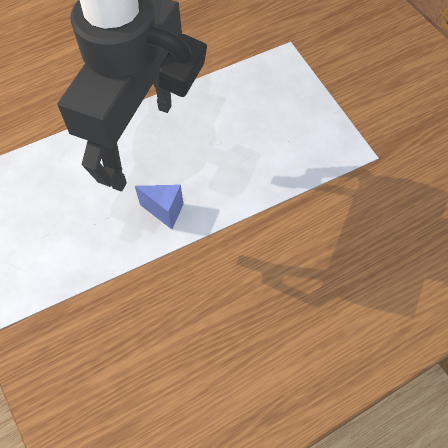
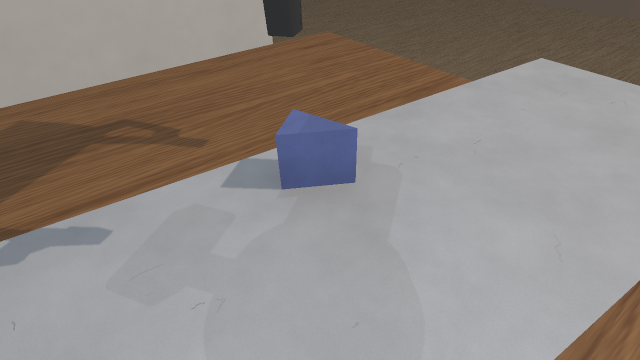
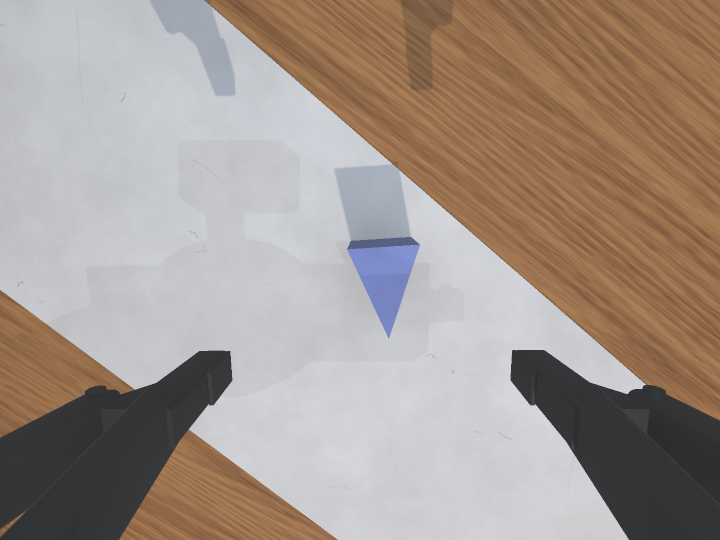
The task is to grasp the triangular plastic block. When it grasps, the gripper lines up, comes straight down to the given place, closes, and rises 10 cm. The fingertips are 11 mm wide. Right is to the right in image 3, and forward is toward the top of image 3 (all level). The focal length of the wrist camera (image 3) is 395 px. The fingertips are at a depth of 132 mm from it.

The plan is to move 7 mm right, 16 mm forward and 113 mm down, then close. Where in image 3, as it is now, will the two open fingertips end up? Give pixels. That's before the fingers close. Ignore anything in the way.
[304, 265] and [457, 264]

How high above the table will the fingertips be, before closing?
5 mm

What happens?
It's held firmly, and lifts cleanly.

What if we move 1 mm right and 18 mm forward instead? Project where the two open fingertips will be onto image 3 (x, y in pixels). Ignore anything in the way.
[230, 315] and [516, 313]

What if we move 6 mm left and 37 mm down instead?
[246, 330] and [464, 329]

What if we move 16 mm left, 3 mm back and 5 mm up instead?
[177, 379] and [464, 379]

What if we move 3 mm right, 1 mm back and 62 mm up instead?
[136, 511] and [652, 514]

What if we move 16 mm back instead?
[234, 409] and [507, 409]

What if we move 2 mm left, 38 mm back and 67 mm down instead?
[276, 382] and [456, 382]

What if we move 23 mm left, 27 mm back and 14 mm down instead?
[189, 417] and [432, 417]

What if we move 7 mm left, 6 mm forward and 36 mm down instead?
[243, 317] and [463, 316]
